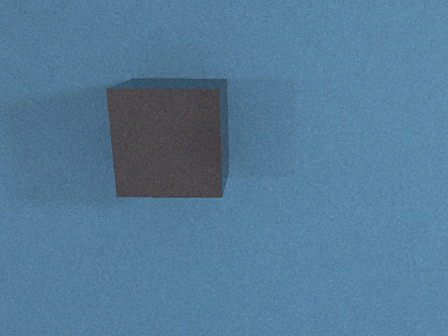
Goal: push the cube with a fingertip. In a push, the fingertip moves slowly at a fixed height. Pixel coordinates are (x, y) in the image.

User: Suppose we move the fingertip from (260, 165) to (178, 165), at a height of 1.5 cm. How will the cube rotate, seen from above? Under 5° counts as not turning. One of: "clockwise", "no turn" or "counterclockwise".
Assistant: clockwise
